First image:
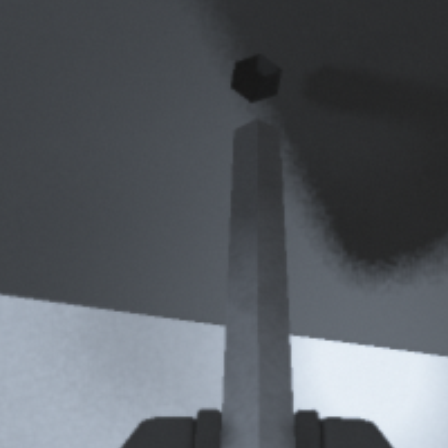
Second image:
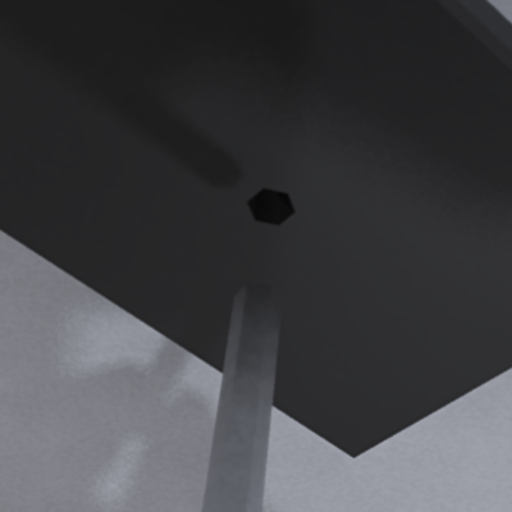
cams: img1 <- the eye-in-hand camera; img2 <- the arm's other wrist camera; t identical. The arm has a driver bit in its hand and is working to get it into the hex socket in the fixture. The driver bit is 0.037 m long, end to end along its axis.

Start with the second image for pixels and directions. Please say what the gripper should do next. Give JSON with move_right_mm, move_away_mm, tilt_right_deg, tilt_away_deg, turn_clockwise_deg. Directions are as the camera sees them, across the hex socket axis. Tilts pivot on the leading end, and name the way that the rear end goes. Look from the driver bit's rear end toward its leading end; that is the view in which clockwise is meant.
{"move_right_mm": 0.1, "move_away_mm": -0.2, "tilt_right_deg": 0, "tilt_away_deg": 0, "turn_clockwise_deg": 9}
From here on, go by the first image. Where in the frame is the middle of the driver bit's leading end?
[256, 141]
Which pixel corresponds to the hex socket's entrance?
[256, 78]
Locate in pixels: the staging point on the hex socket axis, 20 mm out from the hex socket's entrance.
[256, 197]
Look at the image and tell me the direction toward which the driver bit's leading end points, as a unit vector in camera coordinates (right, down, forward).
[-0.02, -0.30, 0.95]
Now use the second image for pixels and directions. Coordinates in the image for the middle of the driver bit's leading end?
[258, 296]
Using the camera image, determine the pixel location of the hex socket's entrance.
[271, 207]
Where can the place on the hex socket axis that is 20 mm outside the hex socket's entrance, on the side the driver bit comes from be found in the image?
[251, 365]
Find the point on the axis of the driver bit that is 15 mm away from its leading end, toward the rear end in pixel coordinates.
[240, 440]
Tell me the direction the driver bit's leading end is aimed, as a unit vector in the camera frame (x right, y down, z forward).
[0.10, -0.62, 0.78]
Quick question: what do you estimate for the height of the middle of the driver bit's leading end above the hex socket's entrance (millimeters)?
12.1 mm
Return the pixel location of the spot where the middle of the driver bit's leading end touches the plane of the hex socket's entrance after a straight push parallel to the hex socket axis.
[269, 208]
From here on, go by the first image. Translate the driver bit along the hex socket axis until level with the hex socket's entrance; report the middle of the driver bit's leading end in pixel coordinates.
[256, 76]
